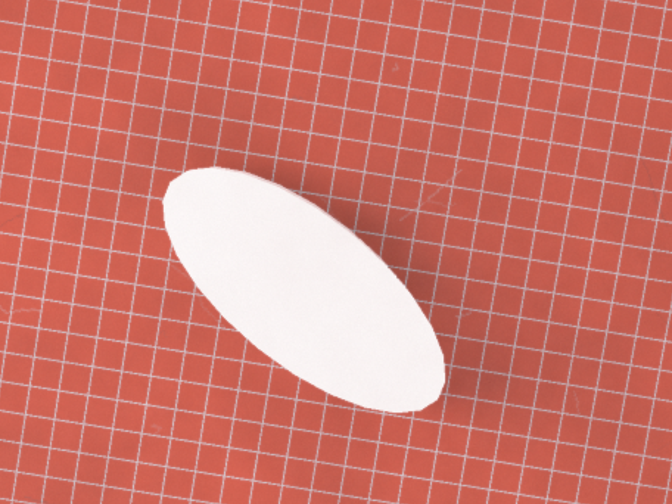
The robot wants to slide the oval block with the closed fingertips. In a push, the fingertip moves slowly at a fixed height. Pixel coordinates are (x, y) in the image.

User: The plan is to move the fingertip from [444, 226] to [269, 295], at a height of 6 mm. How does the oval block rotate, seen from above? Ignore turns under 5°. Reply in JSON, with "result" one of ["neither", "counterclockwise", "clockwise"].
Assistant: {"result": "neither"}
